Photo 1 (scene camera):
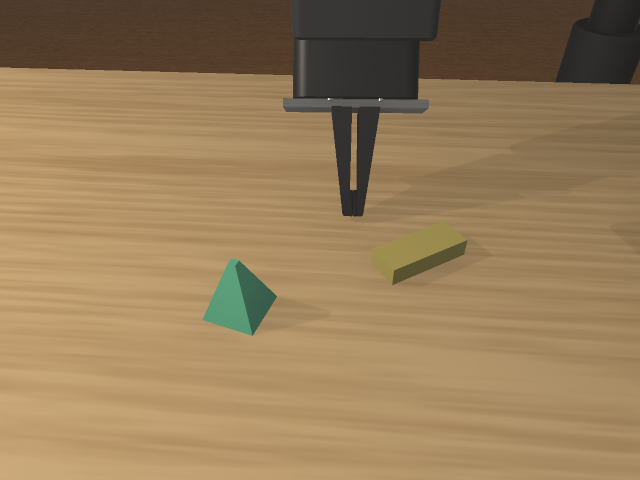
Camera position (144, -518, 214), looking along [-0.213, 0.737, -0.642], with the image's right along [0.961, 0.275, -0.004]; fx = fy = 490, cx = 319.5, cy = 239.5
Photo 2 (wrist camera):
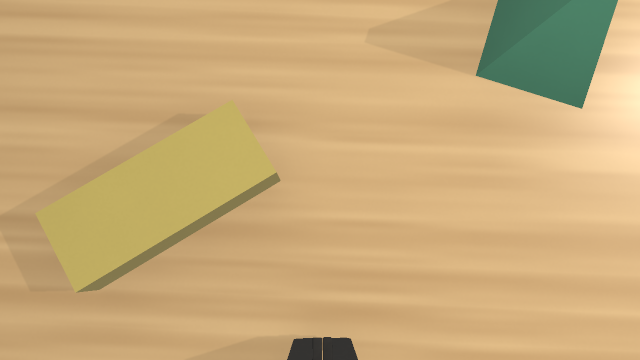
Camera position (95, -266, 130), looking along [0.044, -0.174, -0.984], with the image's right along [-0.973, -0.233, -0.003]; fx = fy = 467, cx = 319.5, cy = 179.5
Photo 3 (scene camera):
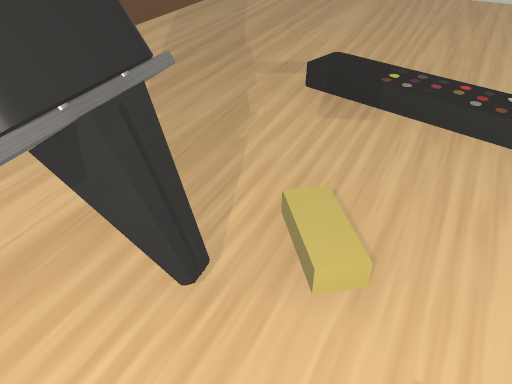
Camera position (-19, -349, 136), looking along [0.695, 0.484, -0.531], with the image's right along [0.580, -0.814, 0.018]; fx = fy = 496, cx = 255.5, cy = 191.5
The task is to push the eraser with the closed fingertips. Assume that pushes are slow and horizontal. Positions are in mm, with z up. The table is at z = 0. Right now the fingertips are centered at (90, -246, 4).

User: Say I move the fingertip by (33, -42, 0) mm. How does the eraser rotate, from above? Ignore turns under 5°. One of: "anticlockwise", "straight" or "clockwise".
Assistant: anticlockwise

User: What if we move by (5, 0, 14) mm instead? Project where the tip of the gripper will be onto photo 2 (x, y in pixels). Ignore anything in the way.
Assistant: (301, 350)
